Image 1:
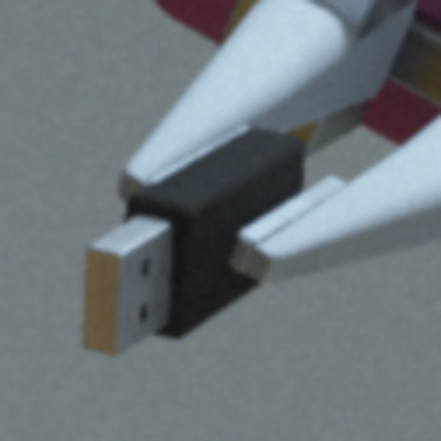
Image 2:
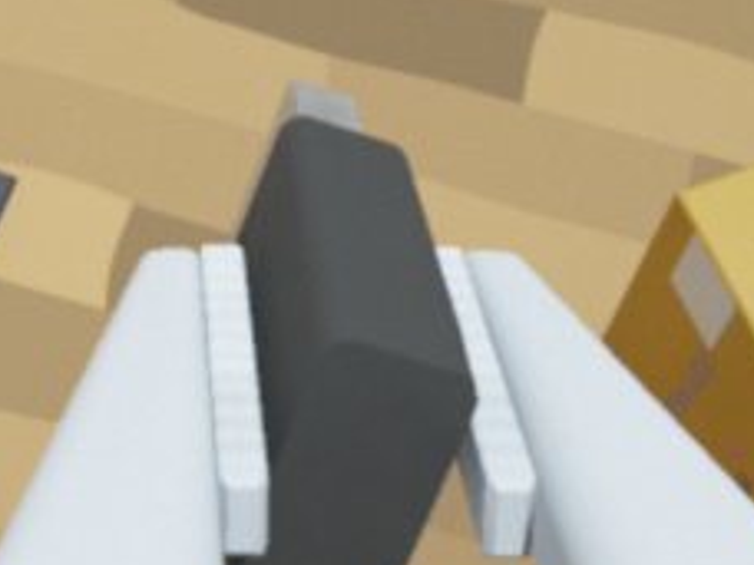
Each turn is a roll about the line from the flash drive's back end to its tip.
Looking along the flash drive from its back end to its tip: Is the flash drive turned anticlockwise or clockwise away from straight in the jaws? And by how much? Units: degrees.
Clockwise, 18.7 deg

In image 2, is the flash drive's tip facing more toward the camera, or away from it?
Away

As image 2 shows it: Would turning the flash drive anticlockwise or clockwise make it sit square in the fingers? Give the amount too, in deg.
Anticlockwise, 18.7 deg
